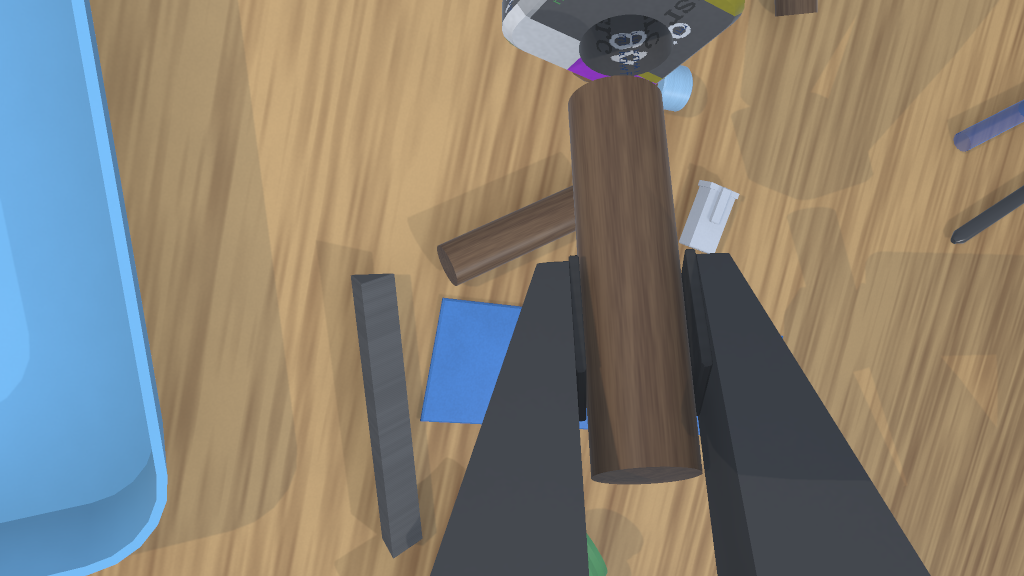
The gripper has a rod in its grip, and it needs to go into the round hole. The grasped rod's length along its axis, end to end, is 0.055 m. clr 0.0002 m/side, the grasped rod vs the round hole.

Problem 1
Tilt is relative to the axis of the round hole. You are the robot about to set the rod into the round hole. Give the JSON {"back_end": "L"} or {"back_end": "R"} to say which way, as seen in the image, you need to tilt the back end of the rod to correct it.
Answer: {"back_end": "L"}
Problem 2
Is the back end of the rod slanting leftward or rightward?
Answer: It slants rightward.
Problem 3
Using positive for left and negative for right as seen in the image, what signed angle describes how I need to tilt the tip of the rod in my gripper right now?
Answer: -2°
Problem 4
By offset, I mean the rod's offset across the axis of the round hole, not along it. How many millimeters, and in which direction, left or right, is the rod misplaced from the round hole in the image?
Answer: 2.1 mm, left
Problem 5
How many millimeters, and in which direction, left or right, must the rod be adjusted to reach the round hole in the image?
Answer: 2.1 mm, right
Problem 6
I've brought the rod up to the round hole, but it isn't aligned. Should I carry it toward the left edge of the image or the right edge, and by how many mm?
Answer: The right edge, 2.1 mm
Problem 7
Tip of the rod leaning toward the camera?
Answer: Yes
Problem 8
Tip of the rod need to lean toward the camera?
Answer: No
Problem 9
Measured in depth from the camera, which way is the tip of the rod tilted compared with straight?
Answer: Toward the camera
